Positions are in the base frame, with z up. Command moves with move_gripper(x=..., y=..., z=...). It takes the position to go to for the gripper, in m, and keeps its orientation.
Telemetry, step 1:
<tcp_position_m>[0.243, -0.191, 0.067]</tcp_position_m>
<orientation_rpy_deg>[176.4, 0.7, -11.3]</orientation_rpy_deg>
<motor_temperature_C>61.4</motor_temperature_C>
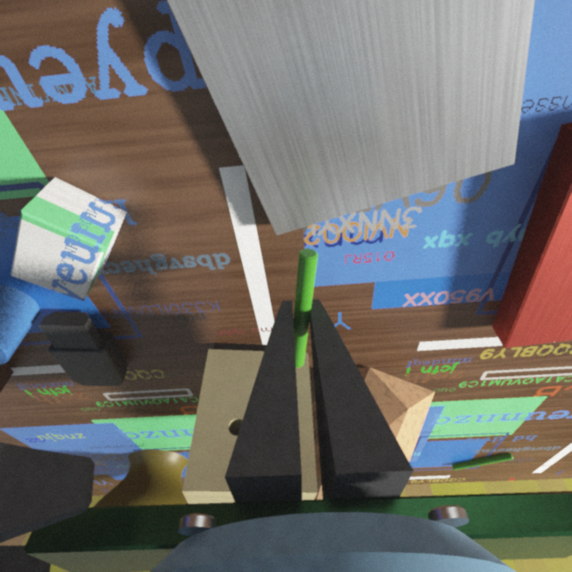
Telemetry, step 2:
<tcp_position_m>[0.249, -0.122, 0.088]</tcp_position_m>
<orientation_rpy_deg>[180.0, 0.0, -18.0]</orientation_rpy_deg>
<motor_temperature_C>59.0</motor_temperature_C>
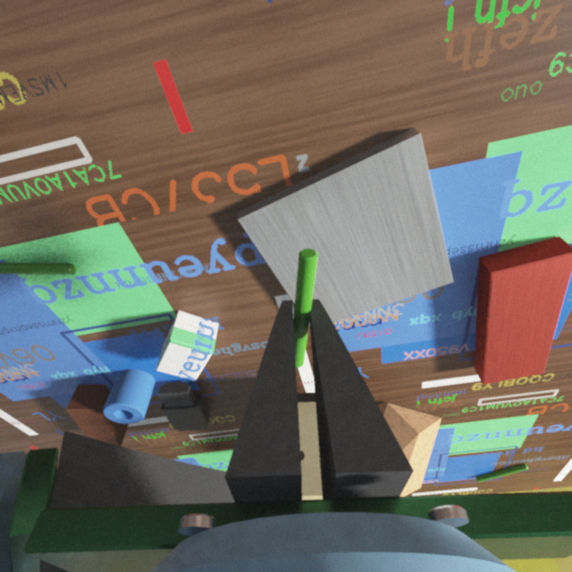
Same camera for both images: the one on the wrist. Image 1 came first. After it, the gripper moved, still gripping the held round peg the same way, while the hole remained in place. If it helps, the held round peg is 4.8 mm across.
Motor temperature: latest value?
59.0 C
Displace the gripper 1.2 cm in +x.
move_gripper(x=0.261, y=-0.122, z=0.088)
